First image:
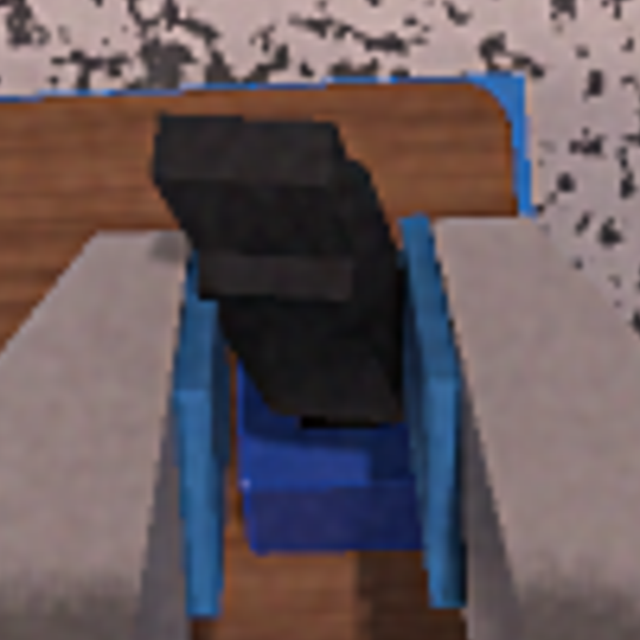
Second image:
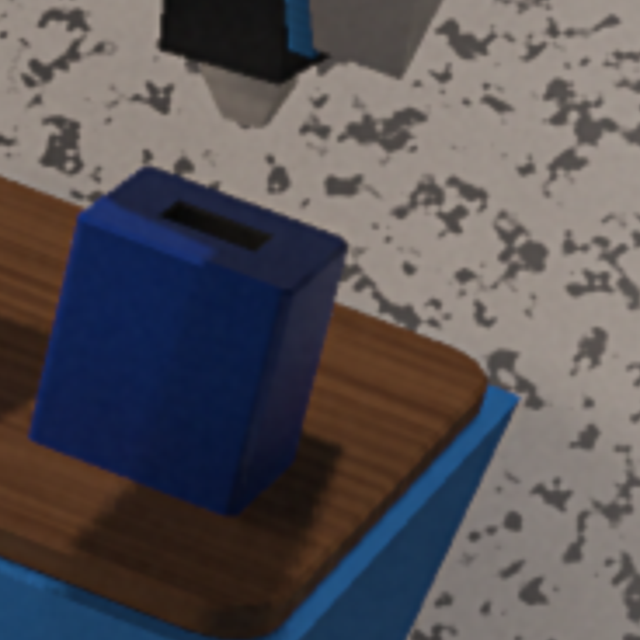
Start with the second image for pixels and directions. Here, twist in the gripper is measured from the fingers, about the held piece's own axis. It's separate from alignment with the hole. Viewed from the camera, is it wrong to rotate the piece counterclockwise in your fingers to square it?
No
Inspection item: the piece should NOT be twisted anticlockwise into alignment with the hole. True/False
False
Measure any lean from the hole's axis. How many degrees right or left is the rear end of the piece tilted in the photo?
9° left.
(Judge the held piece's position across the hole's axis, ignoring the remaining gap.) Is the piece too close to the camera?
Yes.
